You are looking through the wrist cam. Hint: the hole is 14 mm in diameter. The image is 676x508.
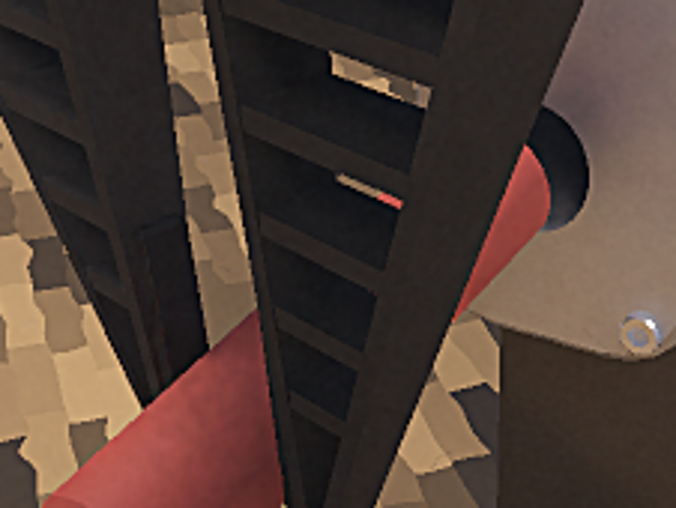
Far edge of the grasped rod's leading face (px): (467, 201)
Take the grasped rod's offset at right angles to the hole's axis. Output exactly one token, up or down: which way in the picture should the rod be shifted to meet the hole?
down
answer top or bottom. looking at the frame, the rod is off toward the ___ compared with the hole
top
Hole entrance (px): (529, 168)
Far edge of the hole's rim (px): (487, 201)
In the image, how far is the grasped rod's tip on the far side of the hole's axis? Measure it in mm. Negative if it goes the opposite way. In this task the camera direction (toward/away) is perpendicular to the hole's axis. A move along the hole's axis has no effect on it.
-0.4
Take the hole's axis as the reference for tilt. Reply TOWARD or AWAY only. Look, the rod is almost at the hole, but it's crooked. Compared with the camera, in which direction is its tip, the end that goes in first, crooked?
TOWARD
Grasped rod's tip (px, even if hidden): (498, 177)
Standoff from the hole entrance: 5.9 mm
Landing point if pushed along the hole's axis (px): (525, 156)
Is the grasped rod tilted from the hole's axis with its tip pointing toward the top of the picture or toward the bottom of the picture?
Up
